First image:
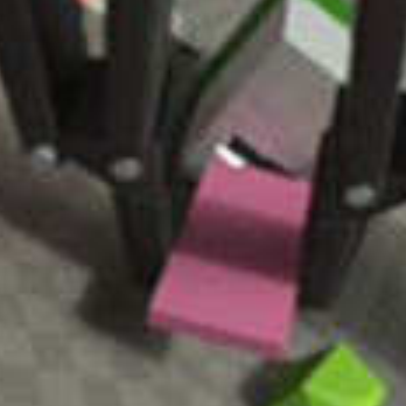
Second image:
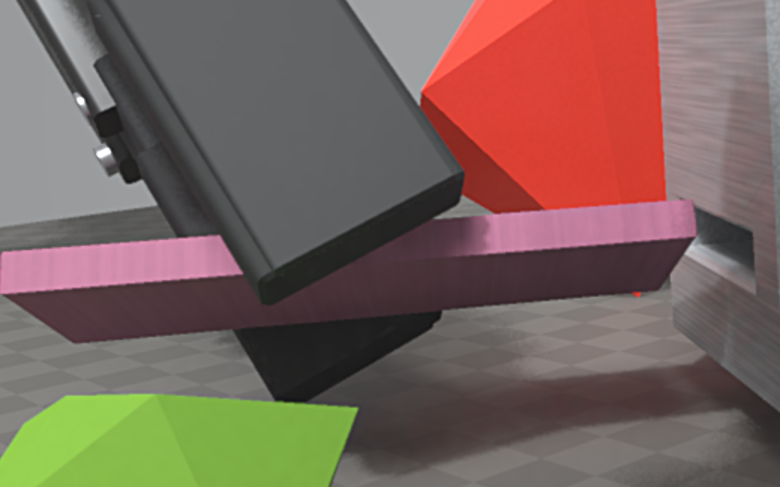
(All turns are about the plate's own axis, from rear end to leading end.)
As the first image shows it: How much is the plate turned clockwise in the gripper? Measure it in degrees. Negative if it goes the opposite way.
8
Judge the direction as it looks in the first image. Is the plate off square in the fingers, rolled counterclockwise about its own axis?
No
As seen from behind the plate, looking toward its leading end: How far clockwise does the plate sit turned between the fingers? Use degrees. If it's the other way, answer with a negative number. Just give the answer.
8
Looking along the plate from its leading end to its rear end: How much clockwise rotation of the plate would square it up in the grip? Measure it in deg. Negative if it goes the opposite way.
8
